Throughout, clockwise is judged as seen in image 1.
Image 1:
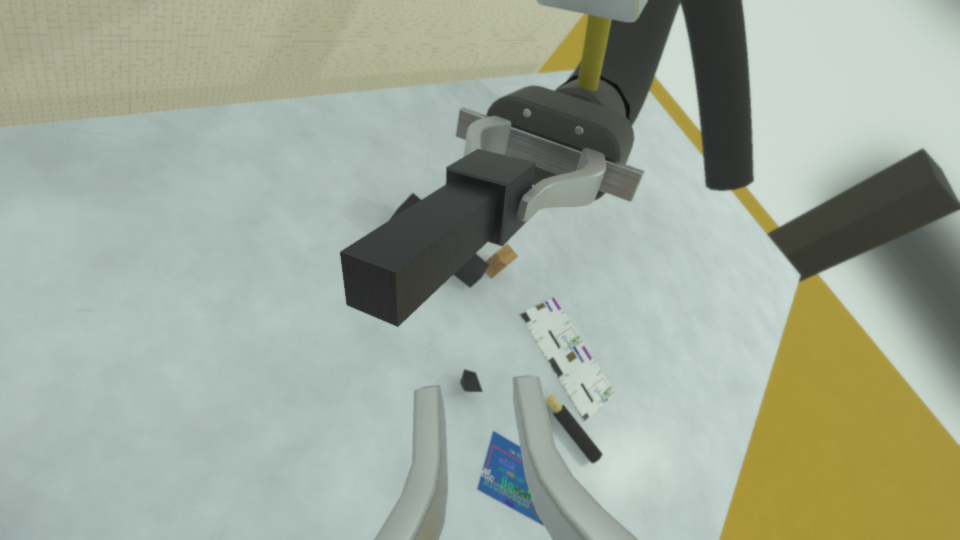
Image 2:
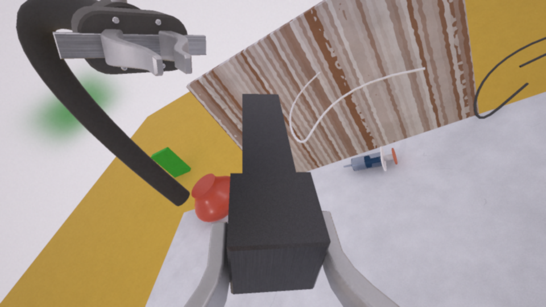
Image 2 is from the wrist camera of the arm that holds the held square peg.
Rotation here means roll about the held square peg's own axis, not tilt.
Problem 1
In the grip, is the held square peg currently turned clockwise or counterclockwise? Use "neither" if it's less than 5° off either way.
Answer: Counterclockwise

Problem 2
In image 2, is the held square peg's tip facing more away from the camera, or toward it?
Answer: Away
